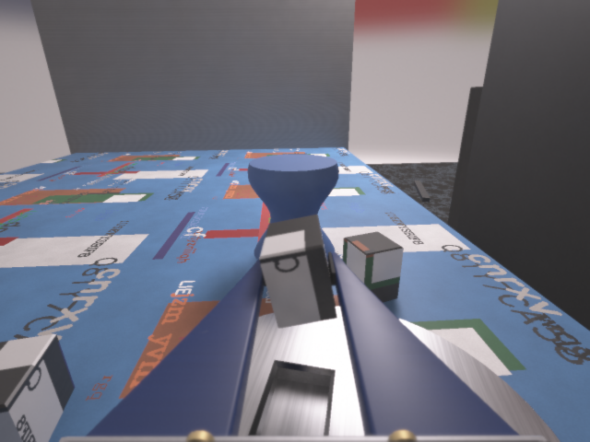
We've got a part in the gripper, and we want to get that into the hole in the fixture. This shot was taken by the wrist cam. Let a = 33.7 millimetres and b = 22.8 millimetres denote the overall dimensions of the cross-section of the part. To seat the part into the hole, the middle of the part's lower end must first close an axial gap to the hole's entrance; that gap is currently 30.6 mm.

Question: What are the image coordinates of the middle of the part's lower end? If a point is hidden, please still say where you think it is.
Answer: [307, 299]
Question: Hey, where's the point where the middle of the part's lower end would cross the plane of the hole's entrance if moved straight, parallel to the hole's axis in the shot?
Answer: [307, 355]
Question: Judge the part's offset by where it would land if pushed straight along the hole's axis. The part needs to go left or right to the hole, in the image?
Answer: Left
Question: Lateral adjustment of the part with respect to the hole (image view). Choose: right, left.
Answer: Left
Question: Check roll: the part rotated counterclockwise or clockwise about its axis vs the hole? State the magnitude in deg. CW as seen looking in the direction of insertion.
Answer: 11 degrees counterclockwise
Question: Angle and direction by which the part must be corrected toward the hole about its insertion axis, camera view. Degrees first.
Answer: 11° clockwise
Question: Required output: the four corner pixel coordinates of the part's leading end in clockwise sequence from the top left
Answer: [284, 283], [328, 275], [336, 319], [280, 328]
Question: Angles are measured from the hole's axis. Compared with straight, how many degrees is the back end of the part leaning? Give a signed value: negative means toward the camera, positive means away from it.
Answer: +2°
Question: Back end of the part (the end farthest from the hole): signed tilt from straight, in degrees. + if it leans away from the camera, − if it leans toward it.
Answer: 2°
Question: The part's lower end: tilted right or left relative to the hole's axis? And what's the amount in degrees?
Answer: 11 degrees right
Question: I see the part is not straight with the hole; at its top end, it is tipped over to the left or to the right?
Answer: It is tipped to the left.
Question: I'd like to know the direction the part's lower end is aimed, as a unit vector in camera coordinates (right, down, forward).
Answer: [0.21, 0.93, 0.32]
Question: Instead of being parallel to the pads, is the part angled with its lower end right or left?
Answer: right
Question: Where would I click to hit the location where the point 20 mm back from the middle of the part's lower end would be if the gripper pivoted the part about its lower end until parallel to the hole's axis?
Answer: [307, 257]
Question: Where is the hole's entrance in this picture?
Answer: [295, 403]
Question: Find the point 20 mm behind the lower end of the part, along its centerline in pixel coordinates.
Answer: [297, 257]
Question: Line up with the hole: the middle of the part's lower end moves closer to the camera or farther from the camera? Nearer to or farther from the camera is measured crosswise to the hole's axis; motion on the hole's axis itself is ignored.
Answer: closer
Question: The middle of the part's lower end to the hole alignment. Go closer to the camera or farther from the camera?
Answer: closer
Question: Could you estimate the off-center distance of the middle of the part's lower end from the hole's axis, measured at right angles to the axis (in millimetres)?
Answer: 25
